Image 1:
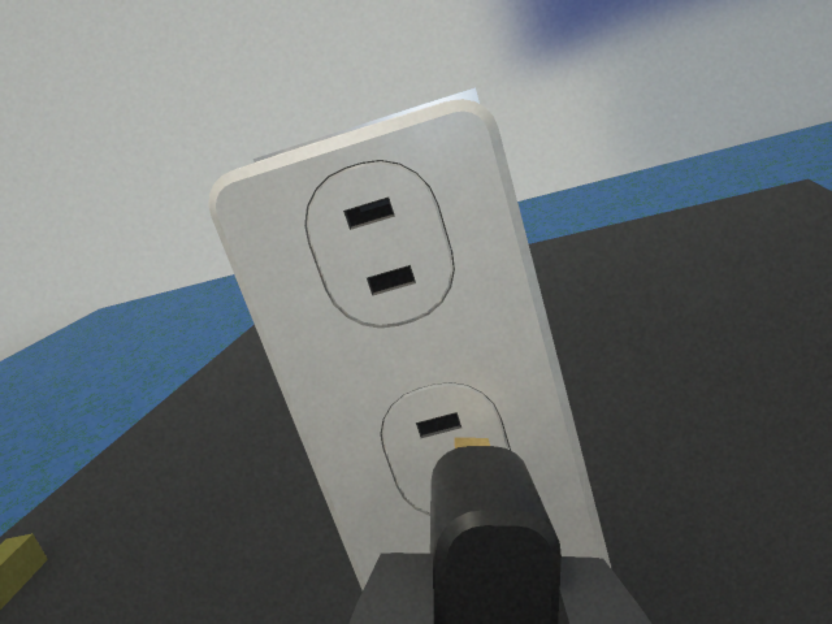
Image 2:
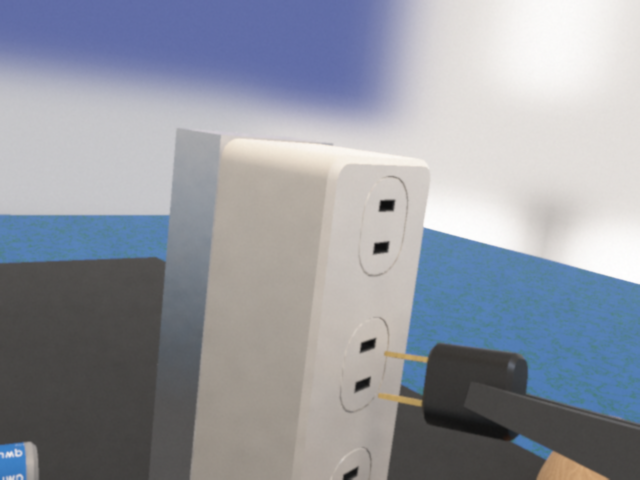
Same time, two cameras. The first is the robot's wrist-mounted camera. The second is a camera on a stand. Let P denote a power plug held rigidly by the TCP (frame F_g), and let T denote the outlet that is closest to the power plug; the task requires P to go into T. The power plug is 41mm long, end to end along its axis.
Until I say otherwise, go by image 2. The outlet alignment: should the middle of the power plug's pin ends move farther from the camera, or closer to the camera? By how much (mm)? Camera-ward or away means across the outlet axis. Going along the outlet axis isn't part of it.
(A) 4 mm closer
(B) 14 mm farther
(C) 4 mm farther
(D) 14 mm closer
A
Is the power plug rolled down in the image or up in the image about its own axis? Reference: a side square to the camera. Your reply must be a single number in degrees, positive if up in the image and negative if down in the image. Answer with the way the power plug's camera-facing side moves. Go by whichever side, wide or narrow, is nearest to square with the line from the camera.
-1
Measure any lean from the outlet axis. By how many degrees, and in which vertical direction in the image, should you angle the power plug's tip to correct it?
10° up
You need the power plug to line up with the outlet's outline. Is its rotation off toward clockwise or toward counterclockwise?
It's off toward clockwise.
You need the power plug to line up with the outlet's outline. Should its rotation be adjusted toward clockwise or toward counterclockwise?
It should be adjusted toward counterclockwise.
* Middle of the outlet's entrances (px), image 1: (447, 453)
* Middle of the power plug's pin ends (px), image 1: (470, 472)
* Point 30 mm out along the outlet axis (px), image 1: (452, 556)
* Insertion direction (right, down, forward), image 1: [0.02, -0.31, 0.95]
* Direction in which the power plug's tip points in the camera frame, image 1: [0.00, -0.14, 0.99]
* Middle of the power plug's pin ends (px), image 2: (385, 374)
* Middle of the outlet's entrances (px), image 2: (365, 365)
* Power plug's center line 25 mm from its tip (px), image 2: (462, 388)
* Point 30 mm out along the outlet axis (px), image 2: (452, 398)
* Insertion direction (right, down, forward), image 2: [-0.77, -0.20, 0.60]
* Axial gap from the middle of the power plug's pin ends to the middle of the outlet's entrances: 5 mm
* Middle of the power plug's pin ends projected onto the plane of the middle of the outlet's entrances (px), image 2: (371, 369)
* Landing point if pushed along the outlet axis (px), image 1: (468, 457)
